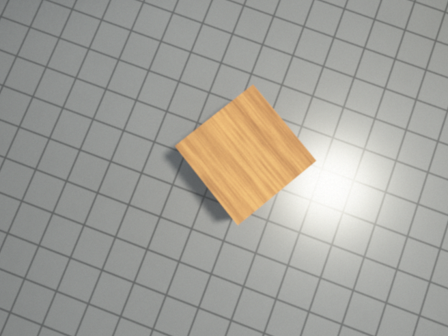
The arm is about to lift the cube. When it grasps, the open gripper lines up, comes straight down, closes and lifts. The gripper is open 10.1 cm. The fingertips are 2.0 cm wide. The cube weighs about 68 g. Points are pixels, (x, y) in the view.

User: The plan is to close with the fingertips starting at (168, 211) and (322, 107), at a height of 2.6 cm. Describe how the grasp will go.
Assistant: It's held firmly, and lifts cleanly.
